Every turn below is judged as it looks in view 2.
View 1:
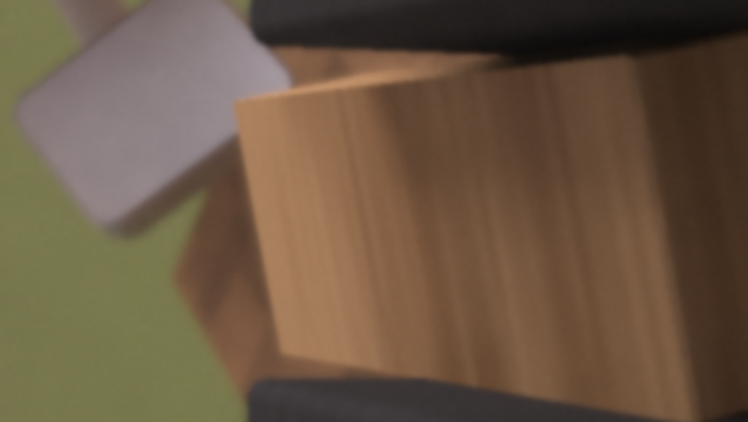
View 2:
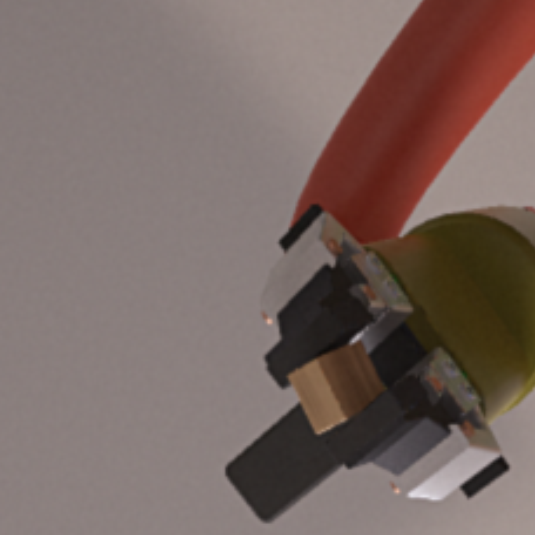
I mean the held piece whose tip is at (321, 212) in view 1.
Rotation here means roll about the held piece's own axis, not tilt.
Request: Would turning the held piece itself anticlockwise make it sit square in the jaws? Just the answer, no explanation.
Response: yes

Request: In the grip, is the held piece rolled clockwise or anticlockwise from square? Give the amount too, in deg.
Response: 12.3° clockwise
